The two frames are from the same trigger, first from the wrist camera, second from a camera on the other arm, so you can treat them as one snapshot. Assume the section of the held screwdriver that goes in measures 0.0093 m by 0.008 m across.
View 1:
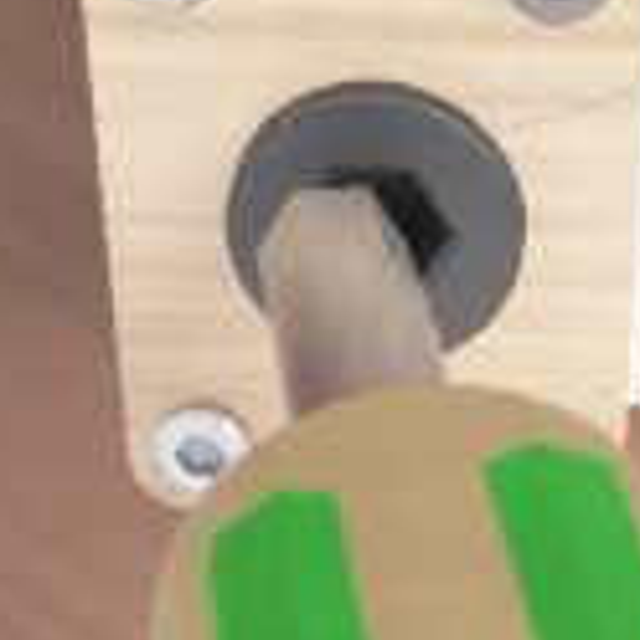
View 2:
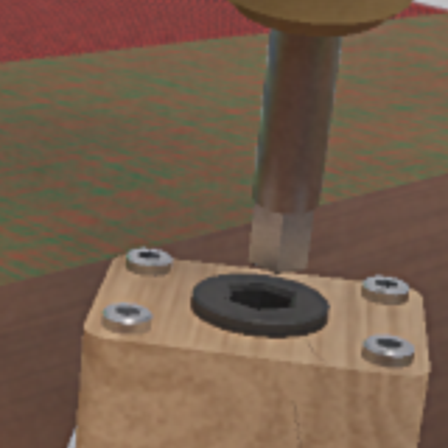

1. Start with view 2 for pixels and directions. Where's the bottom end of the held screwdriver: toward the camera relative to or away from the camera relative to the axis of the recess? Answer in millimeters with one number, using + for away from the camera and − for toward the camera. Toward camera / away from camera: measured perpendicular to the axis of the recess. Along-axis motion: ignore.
2.0

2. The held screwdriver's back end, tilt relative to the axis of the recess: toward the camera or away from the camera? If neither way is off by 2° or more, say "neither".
toward

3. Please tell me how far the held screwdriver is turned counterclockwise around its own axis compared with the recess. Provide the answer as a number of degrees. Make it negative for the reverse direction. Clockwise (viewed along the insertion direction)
0
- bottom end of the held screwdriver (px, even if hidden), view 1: x=331, y=246
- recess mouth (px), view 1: x=373, y=237
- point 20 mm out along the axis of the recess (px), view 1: x=335, y=391
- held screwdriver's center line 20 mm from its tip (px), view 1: x=370, y=404
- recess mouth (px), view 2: x=260, y=296
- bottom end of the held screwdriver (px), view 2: x=278, y=259
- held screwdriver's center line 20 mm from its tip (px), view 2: x=294, y=131
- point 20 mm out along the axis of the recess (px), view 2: x=277, y=156
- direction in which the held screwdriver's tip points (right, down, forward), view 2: [-0.04, 0.82, 0.57]
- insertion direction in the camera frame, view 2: [-0.07, 0.93, 0.36]
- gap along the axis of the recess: 4.9 mm
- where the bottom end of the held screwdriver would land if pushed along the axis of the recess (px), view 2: x=274, y=292
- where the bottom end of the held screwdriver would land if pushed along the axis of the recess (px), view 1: x=340, y=211
